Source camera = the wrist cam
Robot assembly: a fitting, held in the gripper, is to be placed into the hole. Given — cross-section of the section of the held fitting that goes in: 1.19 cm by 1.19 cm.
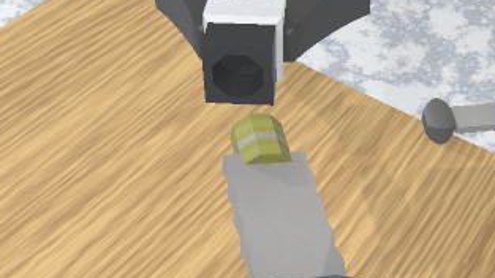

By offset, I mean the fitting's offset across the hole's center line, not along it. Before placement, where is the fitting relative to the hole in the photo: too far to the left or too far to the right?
It's too far to the right.
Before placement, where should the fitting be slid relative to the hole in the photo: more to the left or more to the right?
It should be slid more to the left.
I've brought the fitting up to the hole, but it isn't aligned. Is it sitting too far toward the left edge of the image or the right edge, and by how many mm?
The right edge, 6.4 mm
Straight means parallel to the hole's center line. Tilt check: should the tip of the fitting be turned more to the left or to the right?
right
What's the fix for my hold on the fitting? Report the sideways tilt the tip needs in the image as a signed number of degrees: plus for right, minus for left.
17°
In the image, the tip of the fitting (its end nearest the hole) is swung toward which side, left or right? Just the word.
left
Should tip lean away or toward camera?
away
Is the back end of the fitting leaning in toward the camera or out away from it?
away
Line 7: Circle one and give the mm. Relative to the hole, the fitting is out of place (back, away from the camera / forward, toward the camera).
Back, away from the camera, 5.7 mm
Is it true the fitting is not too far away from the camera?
No
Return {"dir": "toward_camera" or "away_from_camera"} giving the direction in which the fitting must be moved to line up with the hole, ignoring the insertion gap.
{"dir": "toward_camera"}
